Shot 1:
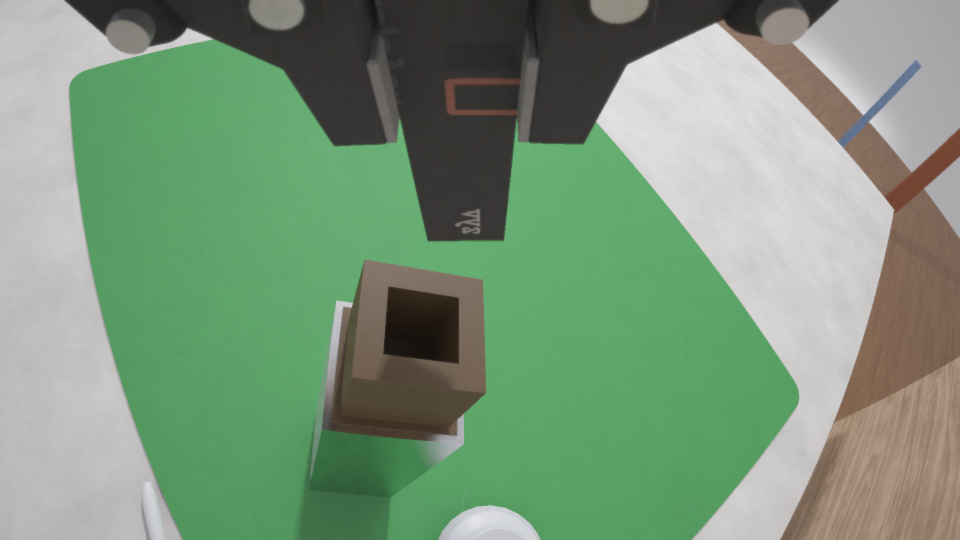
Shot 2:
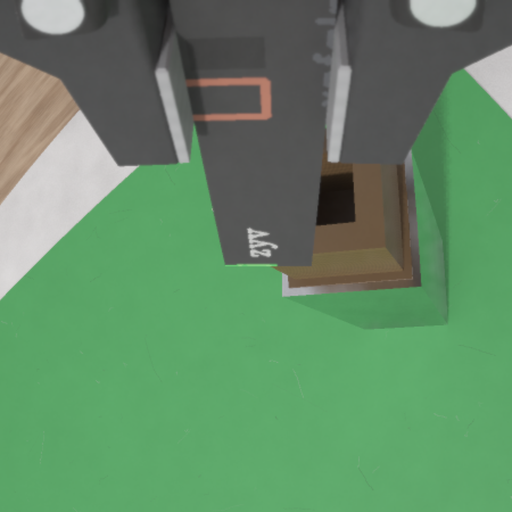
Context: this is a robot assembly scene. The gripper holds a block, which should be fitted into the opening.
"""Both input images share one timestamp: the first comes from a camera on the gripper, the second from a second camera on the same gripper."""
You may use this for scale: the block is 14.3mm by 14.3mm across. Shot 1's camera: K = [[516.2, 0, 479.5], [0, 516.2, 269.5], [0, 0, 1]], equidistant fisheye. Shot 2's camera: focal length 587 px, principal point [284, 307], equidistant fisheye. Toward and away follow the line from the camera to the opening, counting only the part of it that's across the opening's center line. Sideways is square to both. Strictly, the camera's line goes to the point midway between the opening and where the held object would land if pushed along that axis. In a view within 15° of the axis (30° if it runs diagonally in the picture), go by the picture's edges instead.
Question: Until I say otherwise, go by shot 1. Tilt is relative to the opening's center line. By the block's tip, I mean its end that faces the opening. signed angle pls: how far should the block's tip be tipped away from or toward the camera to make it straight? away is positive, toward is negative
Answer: -20°
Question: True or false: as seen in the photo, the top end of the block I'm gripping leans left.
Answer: True
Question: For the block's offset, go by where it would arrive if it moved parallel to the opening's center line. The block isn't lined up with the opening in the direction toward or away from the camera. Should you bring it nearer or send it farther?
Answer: Nearer
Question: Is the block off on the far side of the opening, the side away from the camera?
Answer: Yes
